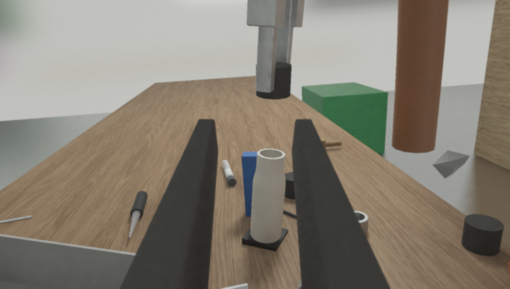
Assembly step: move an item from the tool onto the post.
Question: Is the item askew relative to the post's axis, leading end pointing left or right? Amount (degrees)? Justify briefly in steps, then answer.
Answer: Leading end at (273, 94)
10 mm back along its center line: (273, 83)
If it were straight, that would be at (273, 83)
The difference has a component of 0.4 px left
At about 1.13 px/mm, that's 0.4 / 1.13 = 0.4 mm
Its back end leans asin(0.4 / 10) = 2° that way, so its leading end points right
Answer: right, 2°

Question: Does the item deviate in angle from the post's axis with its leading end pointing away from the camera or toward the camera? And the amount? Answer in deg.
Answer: away, 3°

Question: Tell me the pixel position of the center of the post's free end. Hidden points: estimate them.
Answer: (271, 153)

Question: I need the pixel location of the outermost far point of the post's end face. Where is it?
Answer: (271, 148)

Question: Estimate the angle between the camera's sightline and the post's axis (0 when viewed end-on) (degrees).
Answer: 68°

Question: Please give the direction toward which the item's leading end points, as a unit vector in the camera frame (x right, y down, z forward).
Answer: [0.00, 0.92, 0.39]

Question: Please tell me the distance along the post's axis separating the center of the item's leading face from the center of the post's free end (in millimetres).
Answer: 58.7 mm

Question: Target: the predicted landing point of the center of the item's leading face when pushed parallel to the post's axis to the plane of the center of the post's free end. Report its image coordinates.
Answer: (269, 155)
